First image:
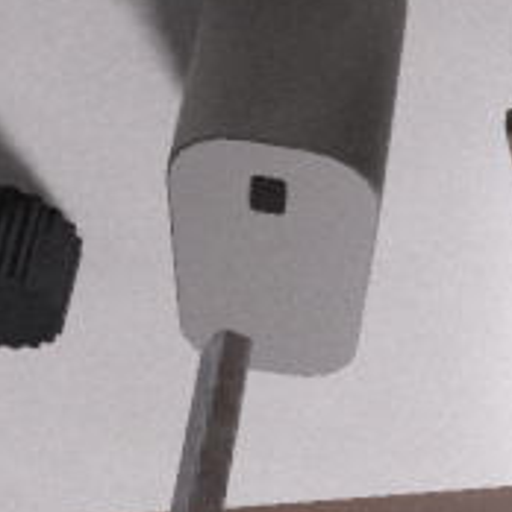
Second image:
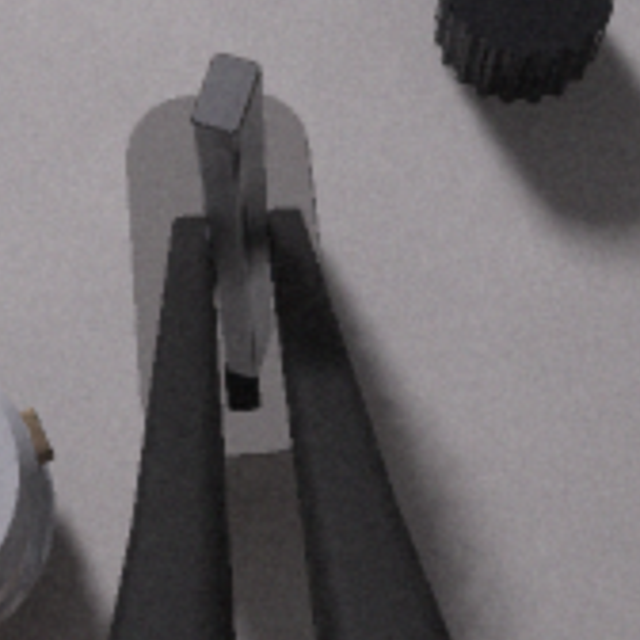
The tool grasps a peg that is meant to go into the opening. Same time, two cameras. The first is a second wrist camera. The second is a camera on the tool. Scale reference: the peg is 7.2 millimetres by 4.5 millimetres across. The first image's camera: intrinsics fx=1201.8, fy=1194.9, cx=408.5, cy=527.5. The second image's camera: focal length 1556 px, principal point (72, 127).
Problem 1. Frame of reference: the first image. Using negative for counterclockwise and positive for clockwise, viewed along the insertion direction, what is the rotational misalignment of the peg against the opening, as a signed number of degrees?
+22.6°

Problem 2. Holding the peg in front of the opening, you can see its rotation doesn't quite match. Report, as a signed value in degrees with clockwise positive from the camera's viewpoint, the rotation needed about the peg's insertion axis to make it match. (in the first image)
-22.6 degrees

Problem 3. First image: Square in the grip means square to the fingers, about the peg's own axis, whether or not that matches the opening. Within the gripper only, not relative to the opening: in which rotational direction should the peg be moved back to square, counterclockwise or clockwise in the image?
Counterclockwise

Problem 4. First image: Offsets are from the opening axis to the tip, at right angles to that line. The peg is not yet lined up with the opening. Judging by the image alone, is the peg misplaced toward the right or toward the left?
Toward the left

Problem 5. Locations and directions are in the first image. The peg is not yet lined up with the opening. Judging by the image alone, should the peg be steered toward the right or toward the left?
Toward the right

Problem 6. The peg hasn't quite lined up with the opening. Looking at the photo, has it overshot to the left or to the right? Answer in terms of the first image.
It has overshot to the left.

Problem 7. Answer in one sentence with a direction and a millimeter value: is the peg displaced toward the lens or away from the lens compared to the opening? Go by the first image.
It is displaced 1.5 mm toward the lens.

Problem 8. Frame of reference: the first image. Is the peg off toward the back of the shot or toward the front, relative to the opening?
Toward the front
